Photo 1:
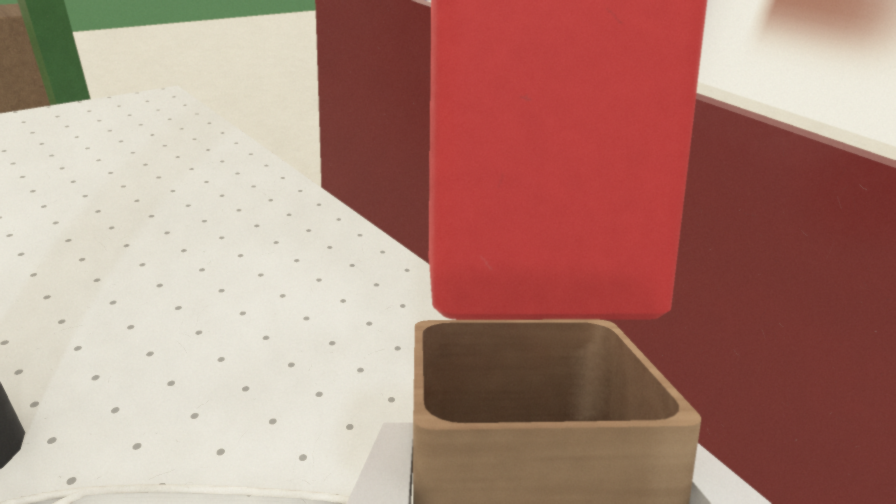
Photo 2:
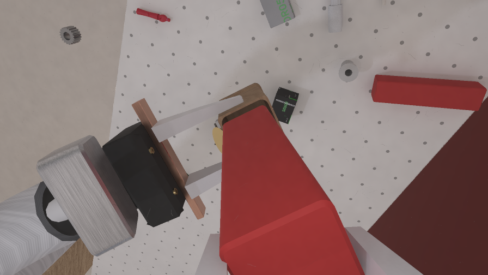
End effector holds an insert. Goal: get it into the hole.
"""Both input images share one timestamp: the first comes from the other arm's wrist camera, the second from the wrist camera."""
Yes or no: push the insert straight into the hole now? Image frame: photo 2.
Yes. It's lined up and straight, so push it straight in.
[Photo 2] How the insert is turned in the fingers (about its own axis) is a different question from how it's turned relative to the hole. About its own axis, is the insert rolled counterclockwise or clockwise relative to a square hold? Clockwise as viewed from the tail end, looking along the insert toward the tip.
counterclockwise
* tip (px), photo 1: (532, 285)
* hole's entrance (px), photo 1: (533, 362)
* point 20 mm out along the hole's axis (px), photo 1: (541, 236)
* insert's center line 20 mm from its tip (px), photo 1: (540, 148)
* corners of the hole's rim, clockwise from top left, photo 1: (422, 322), (606, 322), (693, 419), (424, 423)
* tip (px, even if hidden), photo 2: (253, 134)
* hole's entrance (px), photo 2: (253, 130)
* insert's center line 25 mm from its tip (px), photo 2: (256, 146)
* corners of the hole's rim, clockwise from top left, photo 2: (219, 119), (265, 96), (285, 141), (241, 162)
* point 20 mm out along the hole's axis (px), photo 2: (255, 138)
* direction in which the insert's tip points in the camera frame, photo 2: [-0.07, -0.28, 0.96]
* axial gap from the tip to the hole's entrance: 13 mm
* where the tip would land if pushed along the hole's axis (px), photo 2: (251, 129)
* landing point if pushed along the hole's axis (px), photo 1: (528, 364)
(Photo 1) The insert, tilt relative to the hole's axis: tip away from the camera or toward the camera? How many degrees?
0°
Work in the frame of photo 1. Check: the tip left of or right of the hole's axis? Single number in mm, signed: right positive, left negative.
-1
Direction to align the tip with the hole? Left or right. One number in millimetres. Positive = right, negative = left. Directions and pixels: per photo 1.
+1
